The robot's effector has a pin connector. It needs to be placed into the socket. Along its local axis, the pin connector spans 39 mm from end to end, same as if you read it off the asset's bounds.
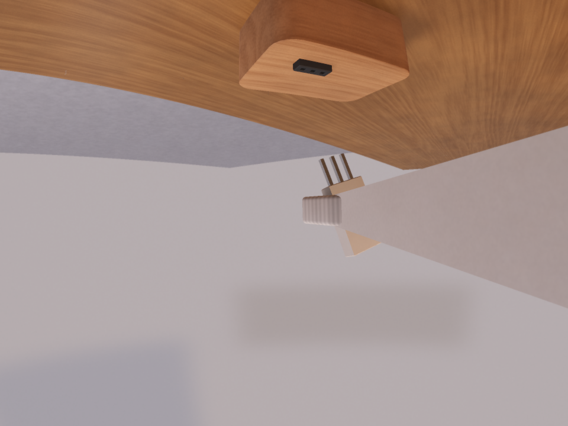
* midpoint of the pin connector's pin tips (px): (331, 156)
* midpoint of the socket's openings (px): (312, 71)
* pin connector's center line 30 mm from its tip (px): (358, 228)
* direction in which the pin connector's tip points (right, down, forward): [-0.34, -0.94, 0.06]
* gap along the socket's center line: 41.0 mm
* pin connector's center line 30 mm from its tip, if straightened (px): (333, 233)
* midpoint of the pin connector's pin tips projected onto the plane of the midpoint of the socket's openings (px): (325, 61)
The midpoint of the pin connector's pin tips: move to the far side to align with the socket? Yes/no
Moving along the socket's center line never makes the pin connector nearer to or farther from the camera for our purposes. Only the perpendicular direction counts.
yes
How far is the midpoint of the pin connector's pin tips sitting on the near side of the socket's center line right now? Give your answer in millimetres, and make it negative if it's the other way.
10.0
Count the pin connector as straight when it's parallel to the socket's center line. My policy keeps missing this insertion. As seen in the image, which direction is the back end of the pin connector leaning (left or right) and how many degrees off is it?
Right, 19 degrees
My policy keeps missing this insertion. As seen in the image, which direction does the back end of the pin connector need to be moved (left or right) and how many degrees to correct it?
Left, 19 degrees
